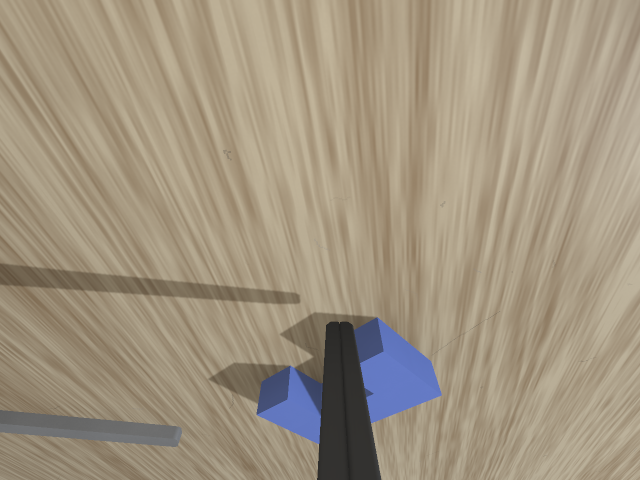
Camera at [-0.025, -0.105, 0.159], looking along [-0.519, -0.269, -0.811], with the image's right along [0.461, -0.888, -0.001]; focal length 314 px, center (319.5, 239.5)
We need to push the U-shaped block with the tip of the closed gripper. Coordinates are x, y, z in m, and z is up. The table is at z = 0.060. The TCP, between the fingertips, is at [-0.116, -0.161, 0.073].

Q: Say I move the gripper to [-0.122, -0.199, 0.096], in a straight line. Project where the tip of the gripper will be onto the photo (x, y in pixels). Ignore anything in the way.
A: [415, 408]

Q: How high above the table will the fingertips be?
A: 0.036 m

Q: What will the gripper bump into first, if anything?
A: Nothing
